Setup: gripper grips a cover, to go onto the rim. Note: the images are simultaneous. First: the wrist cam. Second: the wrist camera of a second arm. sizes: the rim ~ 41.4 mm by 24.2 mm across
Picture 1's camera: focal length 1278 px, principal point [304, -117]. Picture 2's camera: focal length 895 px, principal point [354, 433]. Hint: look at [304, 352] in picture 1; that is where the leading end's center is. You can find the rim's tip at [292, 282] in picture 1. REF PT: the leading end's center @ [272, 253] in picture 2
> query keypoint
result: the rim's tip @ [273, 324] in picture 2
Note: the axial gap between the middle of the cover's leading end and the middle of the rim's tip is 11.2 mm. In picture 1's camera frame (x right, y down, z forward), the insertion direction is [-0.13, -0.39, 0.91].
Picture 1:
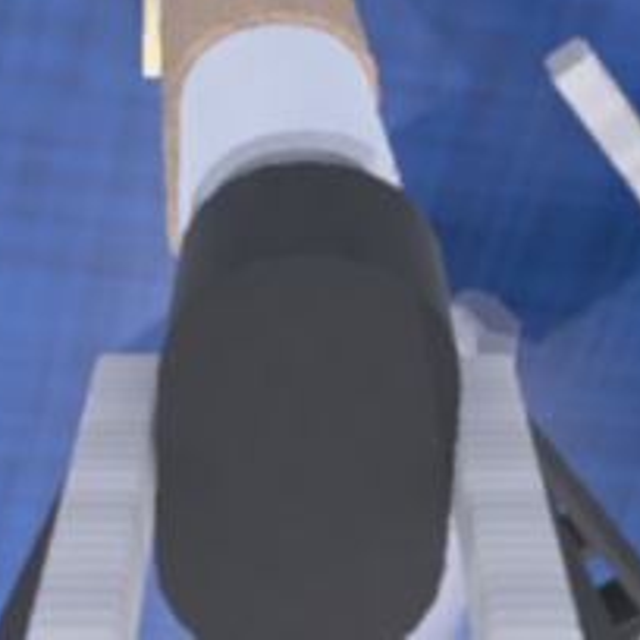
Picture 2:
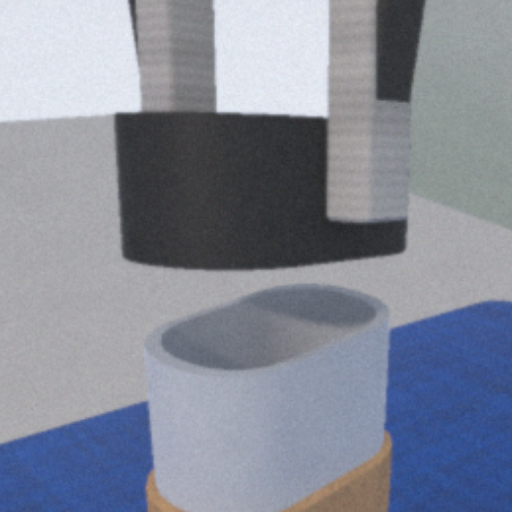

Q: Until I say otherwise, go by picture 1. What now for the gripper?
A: Swing the cover's rear end 5.9 degrees right and 9.4 degrees to the far side, pivoting on its leading end. Then slide it straight on.
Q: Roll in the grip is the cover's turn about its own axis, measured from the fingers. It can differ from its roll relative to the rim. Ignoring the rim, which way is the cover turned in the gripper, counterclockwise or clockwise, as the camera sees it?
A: It's turned clockwise in the gripper.
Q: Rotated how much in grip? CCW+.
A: -2.6°
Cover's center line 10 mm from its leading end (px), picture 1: [304, 413]
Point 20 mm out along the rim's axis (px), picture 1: [315, 416]
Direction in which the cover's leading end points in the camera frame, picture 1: [0.00, -0.25, 0.97]
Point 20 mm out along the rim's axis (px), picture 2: [271, 192]
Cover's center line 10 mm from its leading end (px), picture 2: [272, 182]
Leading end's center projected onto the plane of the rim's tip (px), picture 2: [273, 324]
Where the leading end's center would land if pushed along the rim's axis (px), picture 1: [292, 282]
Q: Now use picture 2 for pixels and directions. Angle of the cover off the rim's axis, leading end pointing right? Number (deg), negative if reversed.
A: -0.2
